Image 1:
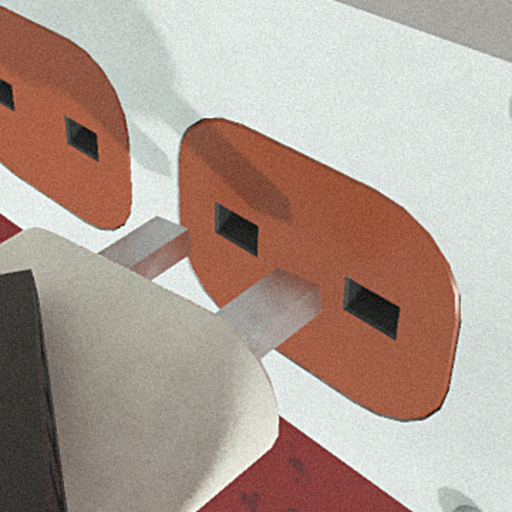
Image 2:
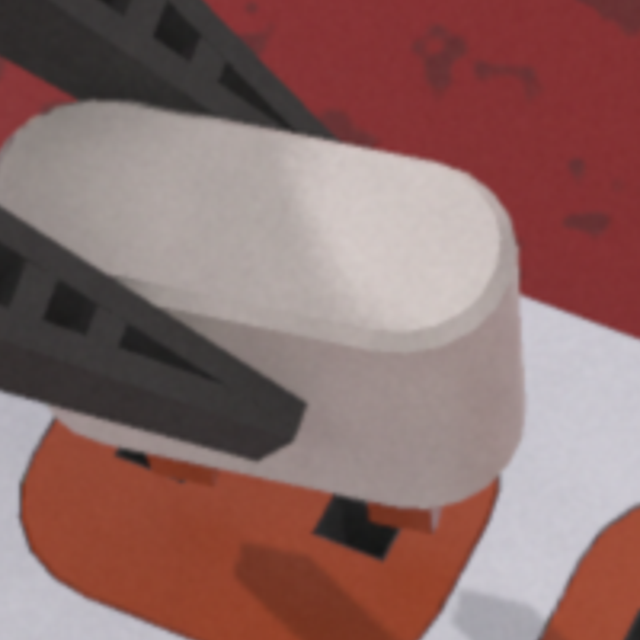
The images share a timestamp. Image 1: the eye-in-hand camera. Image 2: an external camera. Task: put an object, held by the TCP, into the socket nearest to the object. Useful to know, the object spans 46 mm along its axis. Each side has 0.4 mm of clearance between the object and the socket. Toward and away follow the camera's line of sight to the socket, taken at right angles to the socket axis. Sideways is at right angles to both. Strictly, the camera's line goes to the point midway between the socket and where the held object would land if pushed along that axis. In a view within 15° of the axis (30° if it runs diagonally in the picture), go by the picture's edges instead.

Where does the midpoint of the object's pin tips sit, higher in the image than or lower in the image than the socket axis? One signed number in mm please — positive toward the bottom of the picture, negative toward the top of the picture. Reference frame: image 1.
-5.7
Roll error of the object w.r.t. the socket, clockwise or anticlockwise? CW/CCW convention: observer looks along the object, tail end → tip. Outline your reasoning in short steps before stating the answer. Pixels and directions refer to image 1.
Across its tip, its midline runs from (233, 245) to (237, 270)
Matched to the socket, that would run from (235, 246) to (235, 269)
So it's rolled about 10° anticlockwise
Answer: anticlockwise
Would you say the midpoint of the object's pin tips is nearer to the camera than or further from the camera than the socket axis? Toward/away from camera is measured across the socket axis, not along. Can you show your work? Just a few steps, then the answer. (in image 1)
Image 1: tip at (235, 257), socket at (299, 266)
Image 2: tip at (298, 489), socket at (260, 486)
Let g be the gap along the axis, d the offset away from image 1's camera, and s the offset downward in image 1
s ≈ -5.7 mm
In image 1 it looks 5.9 mm out along the axis: 0.8 g + 0.6 d + 0.02 s = 5.9
In image 2 it looks 3.6 mm across the axis (right is positive): 0.96 d - 0.29 s = 3.6
Solving: g = 6.0 mm, d = 2.0 mm
Answer: further
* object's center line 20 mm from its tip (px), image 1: (125, 334)
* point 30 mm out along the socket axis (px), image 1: (135, 387)
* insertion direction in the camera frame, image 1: [0.78, -0.40, 0.48]
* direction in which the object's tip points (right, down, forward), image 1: [0.78, -0.40, 0.48]
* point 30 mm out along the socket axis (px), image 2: (224, 319)
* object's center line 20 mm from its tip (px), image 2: (277, 379)
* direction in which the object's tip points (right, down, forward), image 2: [0.01, 0.44, 0.90]
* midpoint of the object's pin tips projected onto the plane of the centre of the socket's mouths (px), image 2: (304, 520)
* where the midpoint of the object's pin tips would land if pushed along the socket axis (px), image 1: (265, 237)
